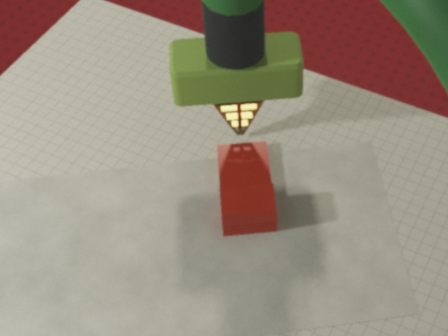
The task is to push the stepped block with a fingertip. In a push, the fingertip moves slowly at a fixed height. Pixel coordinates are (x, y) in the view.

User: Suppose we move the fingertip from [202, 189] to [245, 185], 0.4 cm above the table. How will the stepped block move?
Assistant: It slides, and turns clockwise by about 30° (seen from above).
